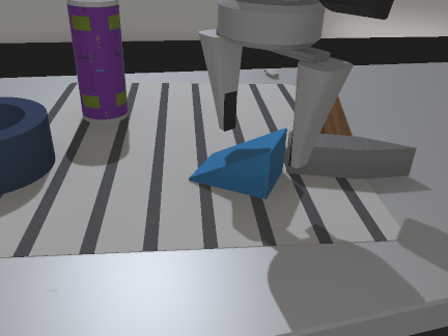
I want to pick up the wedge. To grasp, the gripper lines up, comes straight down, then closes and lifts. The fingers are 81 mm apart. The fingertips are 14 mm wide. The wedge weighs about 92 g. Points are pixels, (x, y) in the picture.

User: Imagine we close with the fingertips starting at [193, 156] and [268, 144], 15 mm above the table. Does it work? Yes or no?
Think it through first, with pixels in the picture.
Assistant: Way in: clear.
The fingers overlap it by 11 mm from their tips.
They meet a corner or a slope.
That's too steep for friction to hold.
Answer: No
